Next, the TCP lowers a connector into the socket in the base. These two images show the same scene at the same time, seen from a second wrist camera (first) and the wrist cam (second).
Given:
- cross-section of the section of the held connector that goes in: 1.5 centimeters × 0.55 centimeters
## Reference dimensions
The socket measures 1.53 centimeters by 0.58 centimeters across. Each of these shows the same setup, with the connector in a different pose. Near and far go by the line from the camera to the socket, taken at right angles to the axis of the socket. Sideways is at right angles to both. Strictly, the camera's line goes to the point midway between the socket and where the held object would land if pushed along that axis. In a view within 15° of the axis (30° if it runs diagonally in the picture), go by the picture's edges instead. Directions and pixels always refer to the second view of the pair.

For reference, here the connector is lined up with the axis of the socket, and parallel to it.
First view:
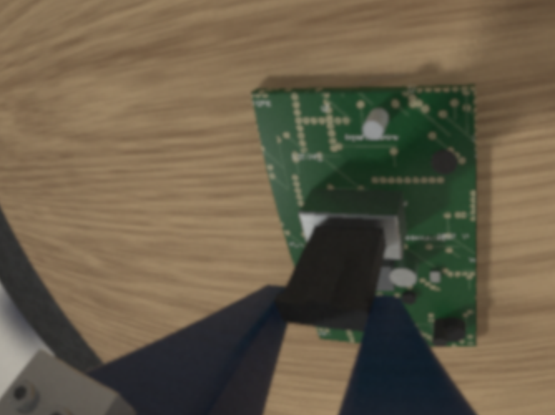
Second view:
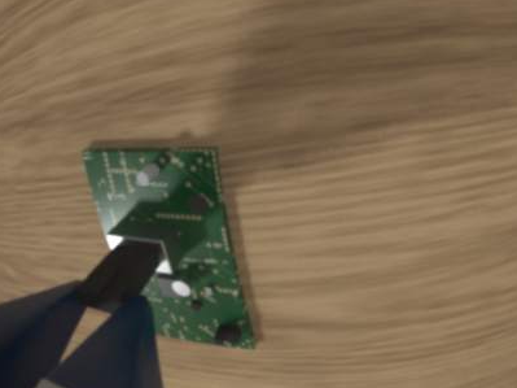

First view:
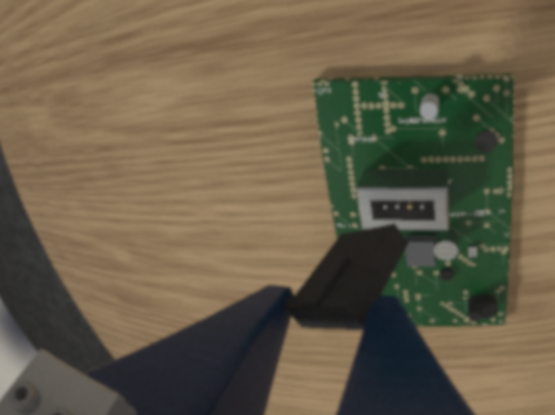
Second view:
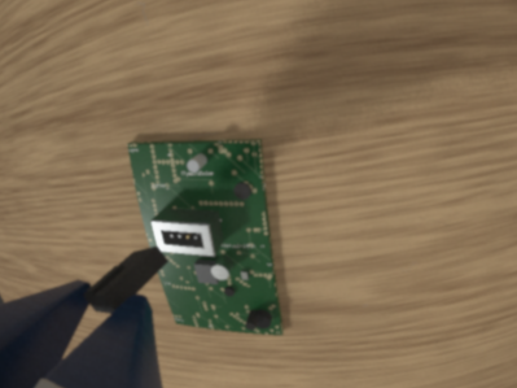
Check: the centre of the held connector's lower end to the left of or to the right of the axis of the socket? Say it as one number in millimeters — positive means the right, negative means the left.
-4
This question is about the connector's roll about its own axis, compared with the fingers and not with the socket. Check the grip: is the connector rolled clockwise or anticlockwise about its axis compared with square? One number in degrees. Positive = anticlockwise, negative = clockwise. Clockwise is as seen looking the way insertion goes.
26
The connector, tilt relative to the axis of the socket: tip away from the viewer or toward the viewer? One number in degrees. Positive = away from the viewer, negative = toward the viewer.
-15
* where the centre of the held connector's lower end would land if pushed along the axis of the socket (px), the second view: (169, 233)

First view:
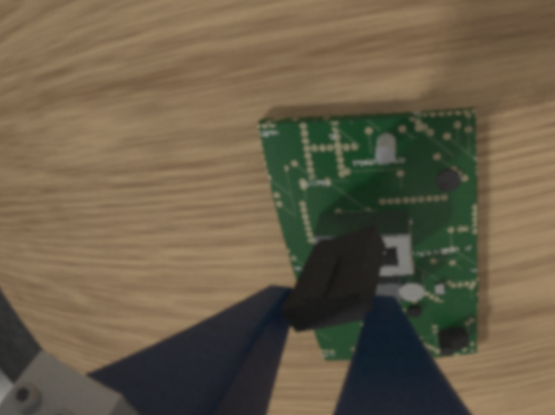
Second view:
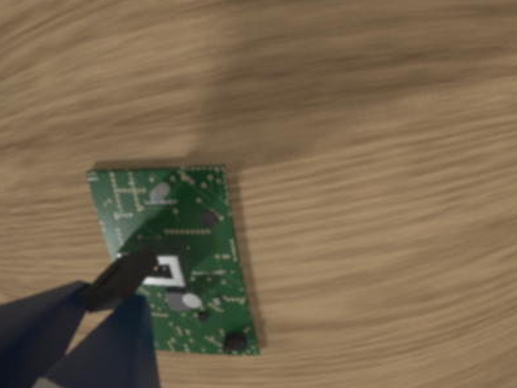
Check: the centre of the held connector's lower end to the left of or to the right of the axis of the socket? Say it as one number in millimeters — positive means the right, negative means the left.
-5
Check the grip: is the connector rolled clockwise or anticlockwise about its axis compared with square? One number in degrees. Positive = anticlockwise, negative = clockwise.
21
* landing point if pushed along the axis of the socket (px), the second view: (139, 257)
